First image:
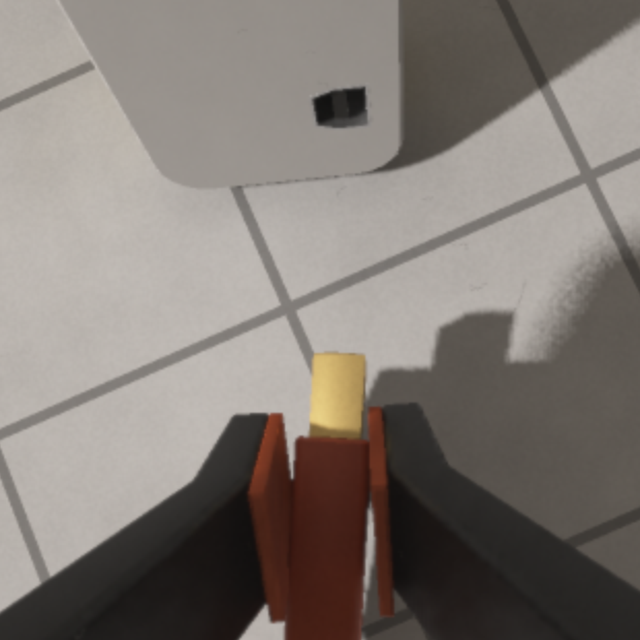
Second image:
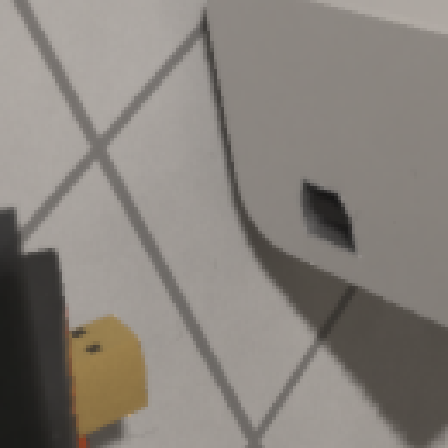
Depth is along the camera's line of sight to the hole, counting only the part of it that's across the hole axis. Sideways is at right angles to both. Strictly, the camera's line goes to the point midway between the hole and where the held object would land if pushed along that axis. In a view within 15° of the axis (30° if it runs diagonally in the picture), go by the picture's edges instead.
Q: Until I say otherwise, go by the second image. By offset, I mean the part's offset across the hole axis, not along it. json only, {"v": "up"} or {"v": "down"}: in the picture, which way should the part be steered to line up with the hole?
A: {"v": "down"}
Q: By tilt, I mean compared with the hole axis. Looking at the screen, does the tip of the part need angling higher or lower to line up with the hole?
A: Higher
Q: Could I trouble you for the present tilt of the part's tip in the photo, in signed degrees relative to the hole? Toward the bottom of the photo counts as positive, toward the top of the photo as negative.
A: +12°
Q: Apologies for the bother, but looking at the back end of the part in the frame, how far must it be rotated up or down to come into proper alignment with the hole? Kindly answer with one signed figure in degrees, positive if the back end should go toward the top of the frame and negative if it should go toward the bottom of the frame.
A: -12°
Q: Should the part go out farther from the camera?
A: Yes
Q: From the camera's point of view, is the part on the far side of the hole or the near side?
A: The near side
